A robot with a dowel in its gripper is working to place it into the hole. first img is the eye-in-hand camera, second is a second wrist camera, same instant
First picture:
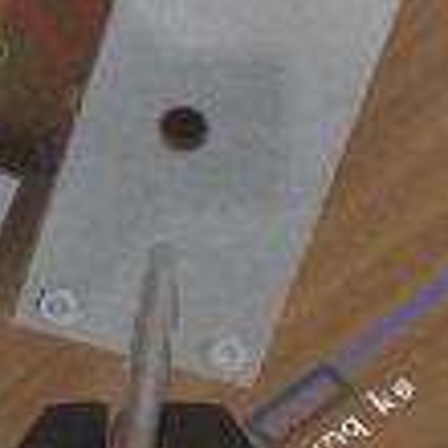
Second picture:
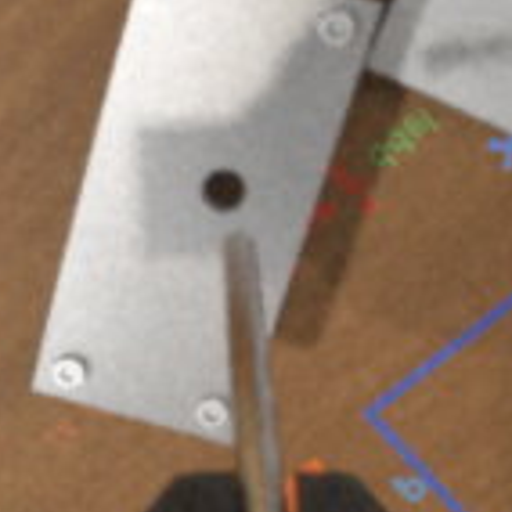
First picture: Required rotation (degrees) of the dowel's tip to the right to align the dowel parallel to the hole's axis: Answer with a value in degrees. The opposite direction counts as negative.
-3

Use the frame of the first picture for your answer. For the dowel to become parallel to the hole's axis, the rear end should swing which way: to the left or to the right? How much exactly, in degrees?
Right, 3°

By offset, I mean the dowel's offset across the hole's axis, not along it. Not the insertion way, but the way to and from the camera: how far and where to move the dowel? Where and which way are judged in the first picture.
1.8 mm closer to the camera

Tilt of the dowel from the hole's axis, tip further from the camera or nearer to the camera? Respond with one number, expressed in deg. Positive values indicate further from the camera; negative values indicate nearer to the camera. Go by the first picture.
+10

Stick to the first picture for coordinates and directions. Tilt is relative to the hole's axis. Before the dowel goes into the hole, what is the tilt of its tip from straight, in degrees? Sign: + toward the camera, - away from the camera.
-10°
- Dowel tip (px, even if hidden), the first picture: [165, 260]
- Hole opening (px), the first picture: [183, 131]
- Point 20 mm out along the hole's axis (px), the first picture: [187, 193]
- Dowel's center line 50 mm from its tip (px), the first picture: [138, 425]
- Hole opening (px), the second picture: [224, 191]
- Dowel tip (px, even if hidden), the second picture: [238, 245]
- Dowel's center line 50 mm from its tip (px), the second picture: [262, 507]
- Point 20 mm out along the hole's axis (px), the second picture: [219, 227]
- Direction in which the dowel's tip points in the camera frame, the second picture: [-0.04, -0.59, 0.81]
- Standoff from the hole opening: 34.3 mm
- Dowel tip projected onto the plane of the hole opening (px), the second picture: [242, 178]
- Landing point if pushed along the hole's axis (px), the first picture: [161, 144]
